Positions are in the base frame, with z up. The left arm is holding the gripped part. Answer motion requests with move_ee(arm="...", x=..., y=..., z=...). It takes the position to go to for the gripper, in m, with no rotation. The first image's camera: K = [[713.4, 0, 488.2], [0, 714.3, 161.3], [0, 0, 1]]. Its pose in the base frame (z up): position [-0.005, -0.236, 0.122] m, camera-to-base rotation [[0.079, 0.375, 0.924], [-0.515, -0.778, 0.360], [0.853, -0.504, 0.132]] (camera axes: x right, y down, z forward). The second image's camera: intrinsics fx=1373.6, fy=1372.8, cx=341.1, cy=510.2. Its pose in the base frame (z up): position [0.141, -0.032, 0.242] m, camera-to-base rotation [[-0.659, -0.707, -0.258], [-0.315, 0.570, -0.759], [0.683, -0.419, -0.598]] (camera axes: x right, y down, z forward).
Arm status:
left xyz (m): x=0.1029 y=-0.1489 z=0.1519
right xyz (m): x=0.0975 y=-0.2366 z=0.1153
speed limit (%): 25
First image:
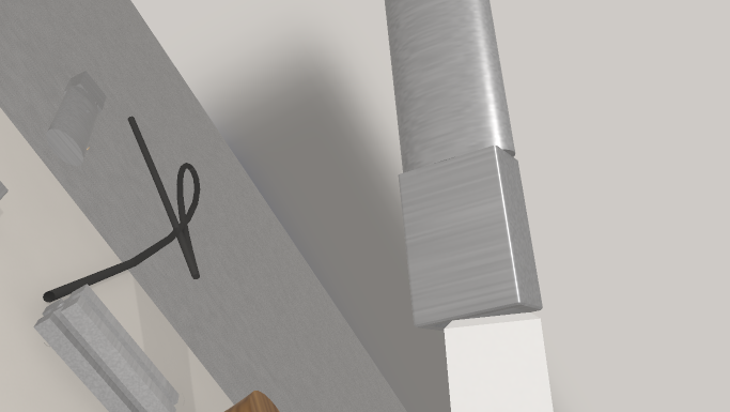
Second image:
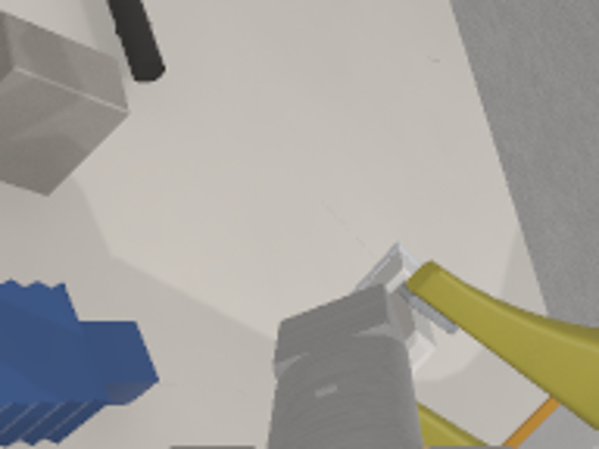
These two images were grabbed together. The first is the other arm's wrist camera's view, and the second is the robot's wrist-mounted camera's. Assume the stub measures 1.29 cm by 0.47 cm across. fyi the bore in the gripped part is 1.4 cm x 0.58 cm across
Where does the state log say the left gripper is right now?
x=0.1029 y=-0.1489 z=0.1519
